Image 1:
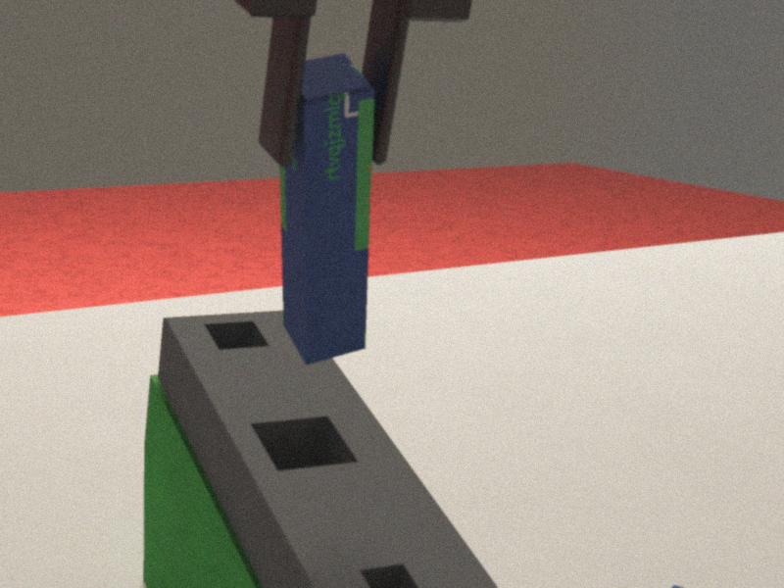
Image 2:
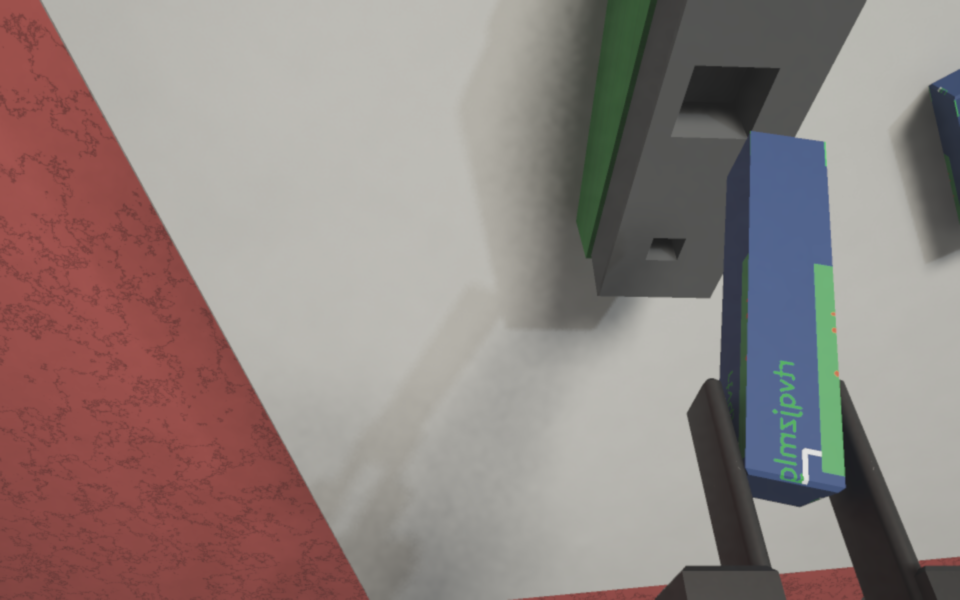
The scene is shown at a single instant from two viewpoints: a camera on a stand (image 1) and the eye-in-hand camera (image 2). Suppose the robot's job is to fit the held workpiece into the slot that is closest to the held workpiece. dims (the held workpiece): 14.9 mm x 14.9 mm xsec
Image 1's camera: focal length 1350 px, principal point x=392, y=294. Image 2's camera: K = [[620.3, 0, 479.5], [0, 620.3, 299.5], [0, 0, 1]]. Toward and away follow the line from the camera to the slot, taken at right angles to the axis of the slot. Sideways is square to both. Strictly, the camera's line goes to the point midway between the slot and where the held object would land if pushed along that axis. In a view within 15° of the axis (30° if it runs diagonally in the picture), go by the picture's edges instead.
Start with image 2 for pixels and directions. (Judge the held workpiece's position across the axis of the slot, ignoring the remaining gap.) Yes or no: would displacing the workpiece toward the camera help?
No
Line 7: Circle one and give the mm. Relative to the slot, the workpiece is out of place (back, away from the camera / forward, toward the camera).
Forward, toward the camera, 1.5 mm
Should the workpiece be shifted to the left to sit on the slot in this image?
Yes
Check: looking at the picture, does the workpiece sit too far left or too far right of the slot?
Too far right
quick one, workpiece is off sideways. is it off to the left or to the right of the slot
to the right
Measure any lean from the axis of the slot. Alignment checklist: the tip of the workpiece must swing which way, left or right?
left
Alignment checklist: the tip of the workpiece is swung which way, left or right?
right
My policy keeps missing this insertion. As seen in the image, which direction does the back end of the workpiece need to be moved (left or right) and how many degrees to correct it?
Right, 16 degrees
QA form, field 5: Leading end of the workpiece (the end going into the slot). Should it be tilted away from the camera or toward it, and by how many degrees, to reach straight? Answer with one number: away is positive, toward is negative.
2°
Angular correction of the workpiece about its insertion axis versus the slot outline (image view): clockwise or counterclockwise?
clockwise
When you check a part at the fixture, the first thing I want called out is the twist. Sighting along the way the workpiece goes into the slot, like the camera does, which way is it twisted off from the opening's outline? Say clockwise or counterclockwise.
counterclockwise
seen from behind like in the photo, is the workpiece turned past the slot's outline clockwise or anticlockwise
anticlockwise
